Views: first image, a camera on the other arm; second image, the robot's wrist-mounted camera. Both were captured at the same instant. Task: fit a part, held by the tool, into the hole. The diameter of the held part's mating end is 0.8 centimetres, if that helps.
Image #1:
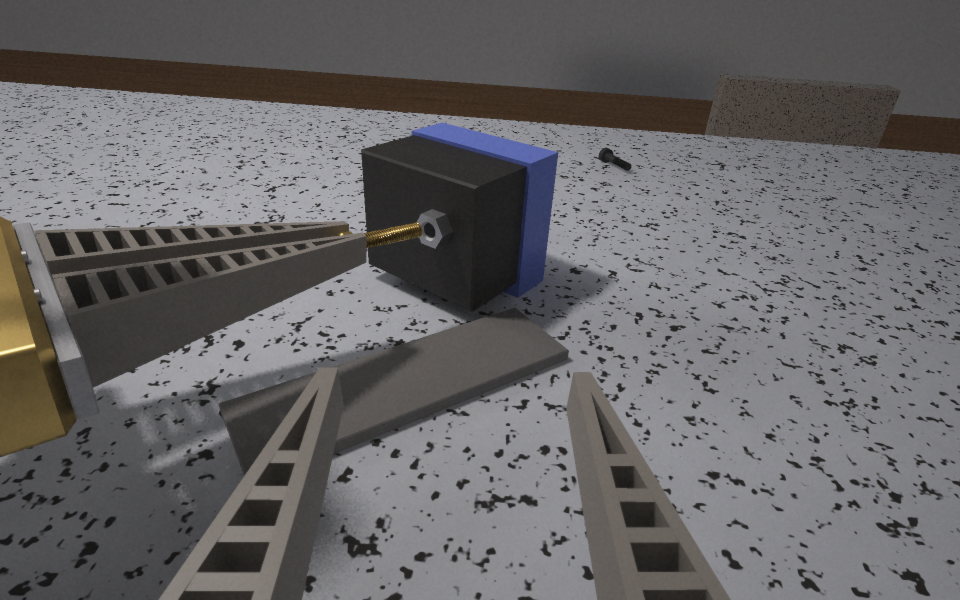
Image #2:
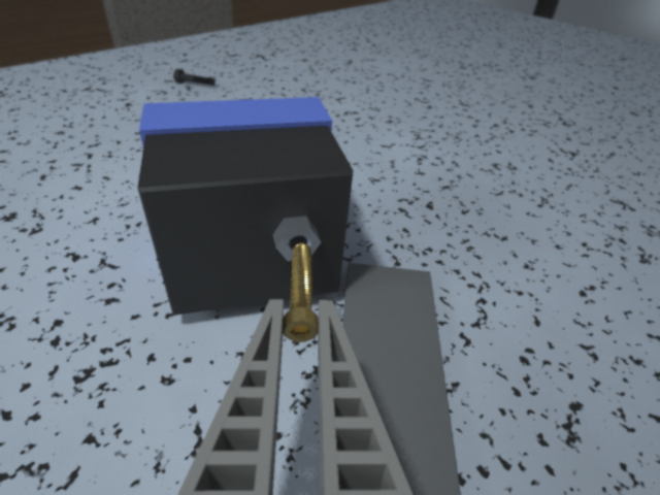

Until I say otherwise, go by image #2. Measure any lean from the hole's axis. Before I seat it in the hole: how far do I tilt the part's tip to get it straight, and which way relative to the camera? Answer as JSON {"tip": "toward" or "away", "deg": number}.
{"tip": "toward", "deg": 7}

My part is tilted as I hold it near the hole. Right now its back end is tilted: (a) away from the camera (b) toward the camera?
b

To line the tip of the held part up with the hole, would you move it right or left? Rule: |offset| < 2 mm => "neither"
neither

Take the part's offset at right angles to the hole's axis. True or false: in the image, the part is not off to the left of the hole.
True

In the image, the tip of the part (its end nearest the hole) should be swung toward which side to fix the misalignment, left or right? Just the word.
left

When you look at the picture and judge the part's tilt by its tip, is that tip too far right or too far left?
The tip is too far right.

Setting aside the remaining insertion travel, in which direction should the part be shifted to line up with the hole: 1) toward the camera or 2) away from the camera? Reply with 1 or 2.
2
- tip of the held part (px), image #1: (418, 229)
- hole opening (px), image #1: (428, 231)
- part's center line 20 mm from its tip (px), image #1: (386, 236)
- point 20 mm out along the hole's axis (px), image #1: (402, 243)
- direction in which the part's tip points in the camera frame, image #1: [0.75, -0.25, 0.61]
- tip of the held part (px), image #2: (302, 250)
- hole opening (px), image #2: (298, 245)
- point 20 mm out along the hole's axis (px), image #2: (308, 276)
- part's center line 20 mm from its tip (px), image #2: (301, 281)
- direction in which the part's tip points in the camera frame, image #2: [-0.03, -0.61, 0.79]
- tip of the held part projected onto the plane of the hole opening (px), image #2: (298, 238)
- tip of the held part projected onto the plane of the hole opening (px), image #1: (428, 225)

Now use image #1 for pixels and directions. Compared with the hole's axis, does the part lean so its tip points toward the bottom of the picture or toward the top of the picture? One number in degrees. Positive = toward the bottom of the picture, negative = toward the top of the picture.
10

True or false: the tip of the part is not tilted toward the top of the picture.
True
